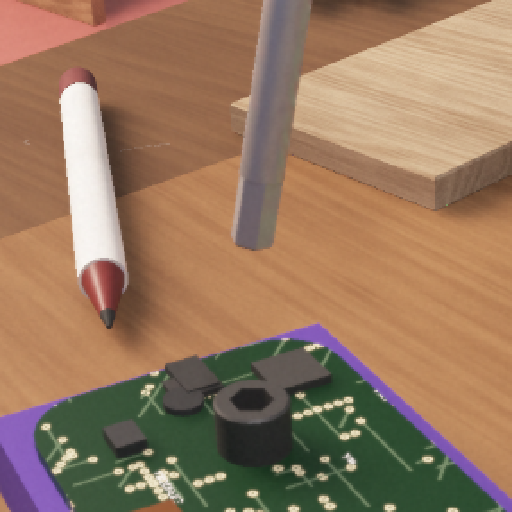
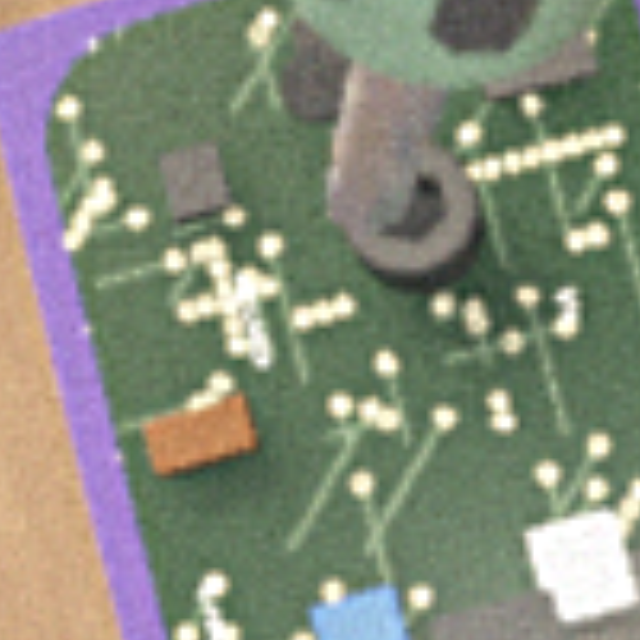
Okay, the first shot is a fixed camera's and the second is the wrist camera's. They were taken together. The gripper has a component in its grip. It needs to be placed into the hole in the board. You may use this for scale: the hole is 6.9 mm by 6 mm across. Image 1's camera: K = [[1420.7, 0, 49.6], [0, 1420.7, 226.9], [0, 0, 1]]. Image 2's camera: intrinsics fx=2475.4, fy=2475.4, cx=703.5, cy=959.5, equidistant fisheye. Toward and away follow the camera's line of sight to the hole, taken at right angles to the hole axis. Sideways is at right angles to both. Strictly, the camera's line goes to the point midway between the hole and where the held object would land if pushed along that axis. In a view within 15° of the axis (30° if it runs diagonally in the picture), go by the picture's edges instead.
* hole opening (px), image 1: (251, 399)
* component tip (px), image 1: (251, 243)
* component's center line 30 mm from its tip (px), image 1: (283, 31)
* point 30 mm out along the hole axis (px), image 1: (239, 224)
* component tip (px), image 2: (365, 199)
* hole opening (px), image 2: (408, 206)
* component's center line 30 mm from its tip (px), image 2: (408, 49)
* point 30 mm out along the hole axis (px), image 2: (364, 102)
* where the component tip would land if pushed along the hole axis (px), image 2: (410, 292)
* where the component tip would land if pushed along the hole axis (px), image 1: (263, 427)

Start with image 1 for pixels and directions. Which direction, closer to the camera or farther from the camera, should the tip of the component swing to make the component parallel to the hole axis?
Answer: farther

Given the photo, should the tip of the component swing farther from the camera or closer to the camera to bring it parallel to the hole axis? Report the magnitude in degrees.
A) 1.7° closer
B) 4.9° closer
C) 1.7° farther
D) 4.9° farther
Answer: D

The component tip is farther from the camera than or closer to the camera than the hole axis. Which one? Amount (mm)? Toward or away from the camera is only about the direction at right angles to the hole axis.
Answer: closer, 7.4 mm

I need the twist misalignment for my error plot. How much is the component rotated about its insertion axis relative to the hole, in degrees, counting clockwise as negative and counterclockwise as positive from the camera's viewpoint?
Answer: -16.1°

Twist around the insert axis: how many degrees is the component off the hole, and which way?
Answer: 16.1°, clockwise

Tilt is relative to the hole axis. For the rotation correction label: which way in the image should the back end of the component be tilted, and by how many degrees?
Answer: Left, 11.2°

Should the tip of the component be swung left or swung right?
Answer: It should be swung right.
